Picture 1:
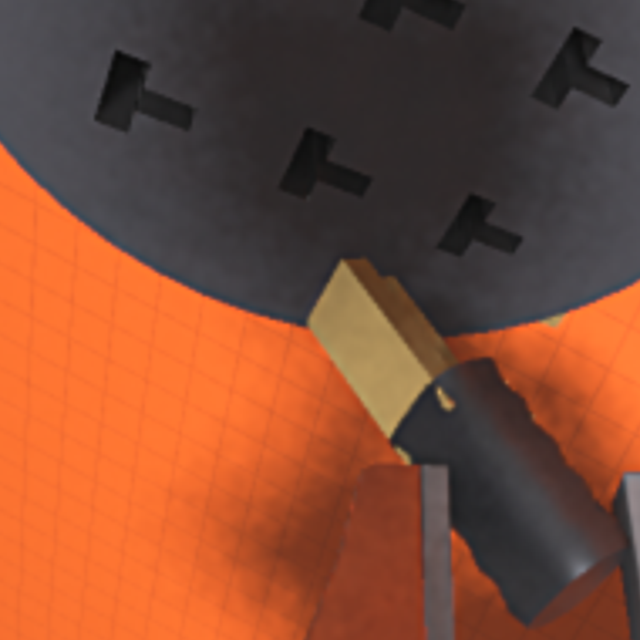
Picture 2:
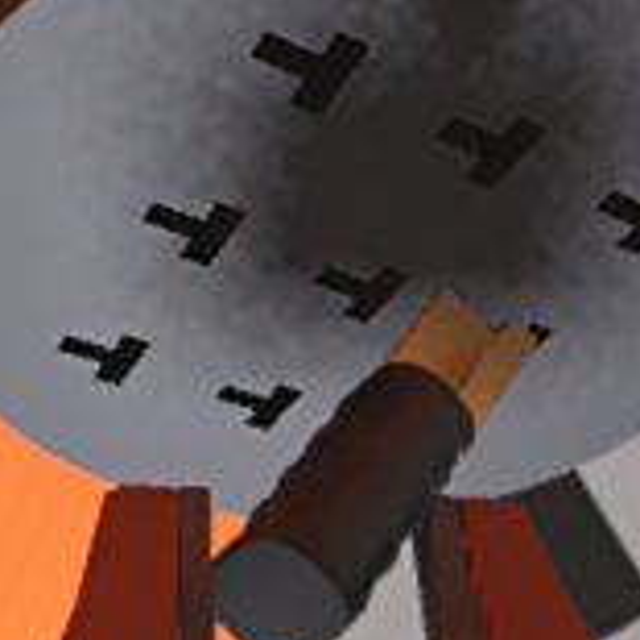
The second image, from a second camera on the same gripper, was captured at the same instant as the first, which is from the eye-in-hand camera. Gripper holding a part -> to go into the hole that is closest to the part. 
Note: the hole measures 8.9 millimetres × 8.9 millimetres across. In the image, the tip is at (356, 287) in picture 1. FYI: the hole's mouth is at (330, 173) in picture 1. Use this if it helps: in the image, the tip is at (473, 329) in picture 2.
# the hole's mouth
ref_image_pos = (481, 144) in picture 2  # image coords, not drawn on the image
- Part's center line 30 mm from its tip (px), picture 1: (537, 530)
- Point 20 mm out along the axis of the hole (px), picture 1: (327, 297)
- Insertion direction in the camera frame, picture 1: [-0.11, -0.77, 0.63]
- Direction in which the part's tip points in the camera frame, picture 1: [-0.58, -0.76, 0.30]
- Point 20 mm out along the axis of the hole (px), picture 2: (509, 308)
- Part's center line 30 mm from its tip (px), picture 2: (316, 545)
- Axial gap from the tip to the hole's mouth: 21 mm
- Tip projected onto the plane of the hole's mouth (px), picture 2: (447, 158)
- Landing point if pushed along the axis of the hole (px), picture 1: (356, 158)

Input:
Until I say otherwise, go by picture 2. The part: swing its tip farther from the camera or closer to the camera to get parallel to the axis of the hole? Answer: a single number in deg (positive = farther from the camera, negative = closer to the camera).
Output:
-23

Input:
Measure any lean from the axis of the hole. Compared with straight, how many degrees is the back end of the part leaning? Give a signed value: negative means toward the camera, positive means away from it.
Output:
-23°

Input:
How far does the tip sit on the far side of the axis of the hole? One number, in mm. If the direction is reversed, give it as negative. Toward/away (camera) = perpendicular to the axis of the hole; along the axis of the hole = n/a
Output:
1

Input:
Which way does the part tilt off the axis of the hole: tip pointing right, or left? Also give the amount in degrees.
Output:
Right, 25 degrees

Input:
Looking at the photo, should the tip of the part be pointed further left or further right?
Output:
It should be pointed further left.

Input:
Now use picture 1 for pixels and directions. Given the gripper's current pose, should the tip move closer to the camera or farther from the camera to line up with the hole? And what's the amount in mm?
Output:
Farther, 2 mm

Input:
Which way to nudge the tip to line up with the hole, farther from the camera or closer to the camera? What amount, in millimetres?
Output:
Farther, 2 mm
